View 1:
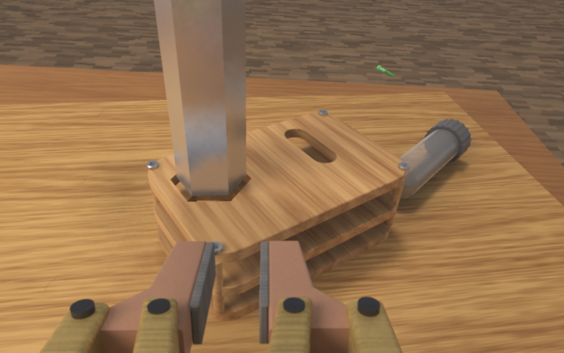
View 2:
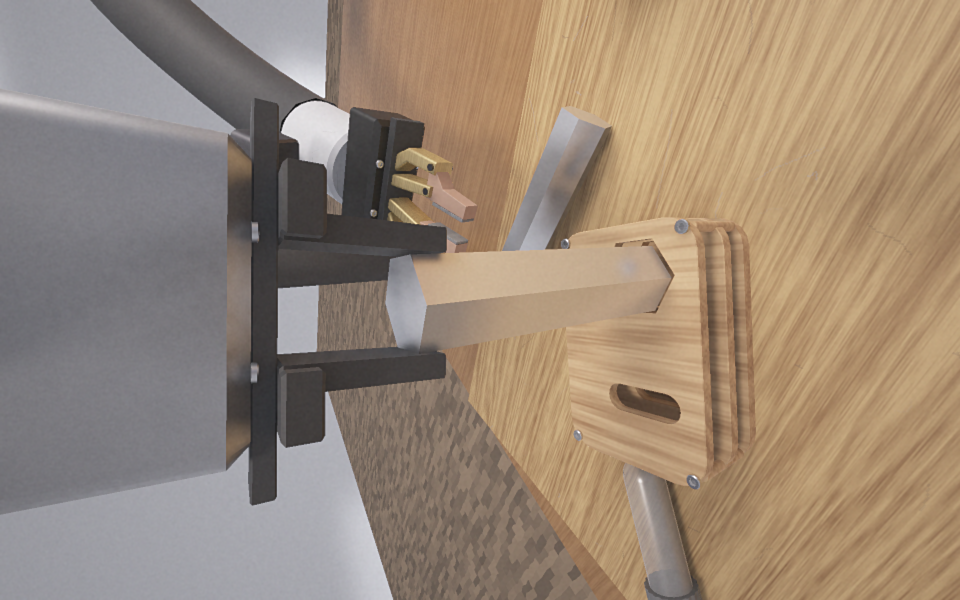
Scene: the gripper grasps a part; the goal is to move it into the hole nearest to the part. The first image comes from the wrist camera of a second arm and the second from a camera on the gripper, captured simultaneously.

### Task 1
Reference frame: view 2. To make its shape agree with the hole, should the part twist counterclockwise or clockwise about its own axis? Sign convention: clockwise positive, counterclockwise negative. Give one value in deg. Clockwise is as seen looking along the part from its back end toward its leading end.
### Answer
0
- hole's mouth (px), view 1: (211, 178)
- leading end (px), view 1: (211, 176)
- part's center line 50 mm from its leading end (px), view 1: (205, 84)
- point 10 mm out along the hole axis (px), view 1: (210, 162)
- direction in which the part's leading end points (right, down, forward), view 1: [-0.04, 0.79, 0.61]
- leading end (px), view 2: (637, 279)
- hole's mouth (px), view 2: (635, 276)
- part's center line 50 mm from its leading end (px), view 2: (562, 287)
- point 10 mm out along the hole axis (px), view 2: (621, 278)
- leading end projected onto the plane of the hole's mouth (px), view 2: (637, 279)
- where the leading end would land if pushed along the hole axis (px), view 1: (211, 176)
